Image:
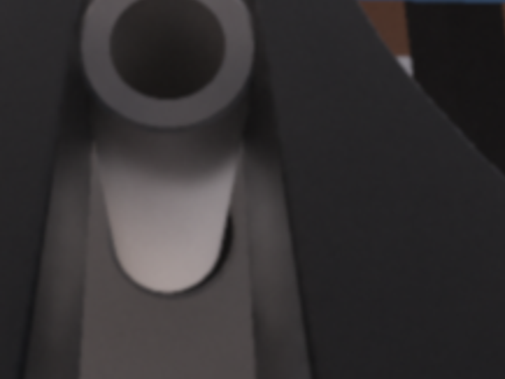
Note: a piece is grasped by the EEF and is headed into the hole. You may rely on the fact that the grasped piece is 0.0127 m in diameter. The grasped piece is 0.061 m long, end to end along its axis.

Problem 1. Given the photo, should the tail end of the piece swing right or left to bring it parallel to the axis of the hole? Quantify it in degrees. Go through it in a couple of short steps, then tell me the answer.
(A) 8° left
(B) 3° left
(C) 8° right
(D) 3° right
Tip at [167, 237]
50 mm back along its center line: [167, 98]
If it were straight, that would be at [76, 209]
The difference has a component of 87.2 px right
At about 12.7 px/mm, that's 87.2 / 12.7 = 6.9 mm
Its tail end leans asin(6.9 / 50) = 8° that way, so its tip points left
So: A
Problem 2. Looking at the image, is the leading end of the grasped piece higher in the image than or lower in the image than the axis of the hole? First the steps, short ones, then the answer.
Tip at [167, 237], hole at [172, 230]
Gap along the axis ≈ 9.0 mm
Pushed straight in, it lands at [177, 240]
Its miss has a component of 9.9 px down in the image
Scale that way ≈ 7.97 px/mm
Offset = 9.9 / 7.97 = 1.2 mm
So: Lower
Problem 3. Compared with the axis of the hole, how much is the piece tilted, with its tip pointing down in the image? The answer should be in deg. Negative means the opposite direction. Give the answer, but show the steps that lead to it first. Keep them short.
Tip at [167, 237]
50 mm back along its center line: [167, 98]
If it were straight, that would be at [76, 209]
The difference has a component of 111.9 px up in the image
At about 12.88 px/mm, that's 111.9 / 12.88 = 8.7 mm
Its tail end leans asin(8.7 / 50) = 10° that way, so its tip points down in the image
So: 10
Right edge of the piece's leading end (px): [220, 239]
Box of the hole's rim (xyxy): [112, 170, 233, 293]
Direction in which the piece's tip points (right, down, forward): [0.00, 0.40, 0.92]
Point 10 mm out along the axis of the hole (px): [161, 226]
